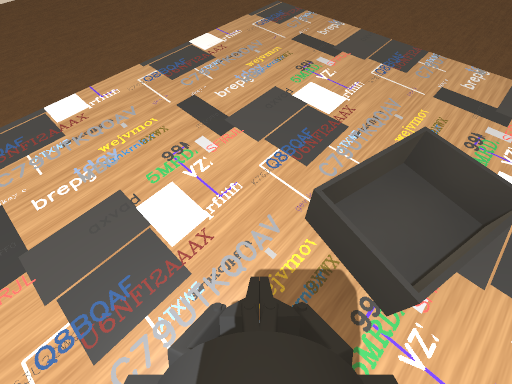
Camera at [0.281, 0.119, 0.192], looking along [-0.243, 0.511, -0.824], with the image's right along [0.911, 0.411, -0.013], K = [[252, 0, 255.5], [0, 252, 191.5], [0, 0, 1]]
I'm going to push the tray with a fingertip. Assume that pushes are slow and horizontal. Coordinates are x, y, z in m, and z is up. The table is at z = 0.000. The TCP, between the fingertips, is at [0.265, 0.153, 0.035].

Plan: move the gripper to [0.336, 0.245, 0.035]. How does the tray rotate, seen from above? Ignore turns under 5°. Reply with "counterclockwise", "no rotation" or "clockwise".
no rotation

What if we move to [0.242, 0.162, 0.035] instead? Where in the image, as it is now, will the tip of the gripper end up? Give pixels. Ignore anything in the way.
[231, 259]

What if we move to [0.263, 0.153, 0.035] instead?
[255, 286]

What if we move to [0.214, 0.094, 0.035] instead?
[125, 353]
